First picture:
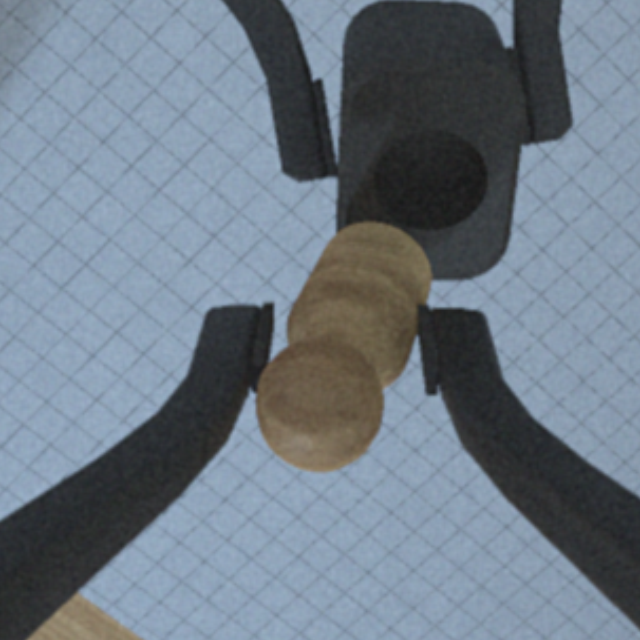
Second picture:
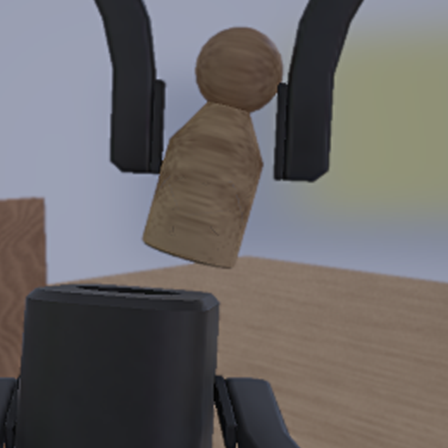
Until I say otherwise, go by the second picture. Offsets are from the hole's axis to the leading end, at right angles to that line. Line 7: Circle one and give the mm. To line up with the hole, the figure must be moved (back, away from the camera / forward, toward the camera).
Forward, toward the camera, 11.2 mm
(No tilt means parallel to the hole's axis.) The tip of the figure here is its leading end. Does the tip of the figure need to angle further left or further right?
Further right
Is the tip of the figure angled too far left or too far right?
Too far left
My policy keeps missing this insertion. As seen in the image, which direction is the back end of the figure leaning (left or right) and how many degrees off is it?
Right, 12.0 degrees
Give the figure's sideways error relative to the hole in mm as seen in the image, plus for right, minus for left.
+9.5 mm
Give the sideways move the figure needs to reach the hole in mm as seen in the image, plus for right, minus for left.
-9.5 mm
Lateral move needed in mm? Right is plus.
-9.5 mm
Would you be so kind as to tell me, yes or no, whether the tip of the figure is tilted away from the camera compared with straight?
Yes
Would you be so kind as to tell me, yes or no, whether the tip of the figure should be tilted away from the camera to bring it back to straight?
No
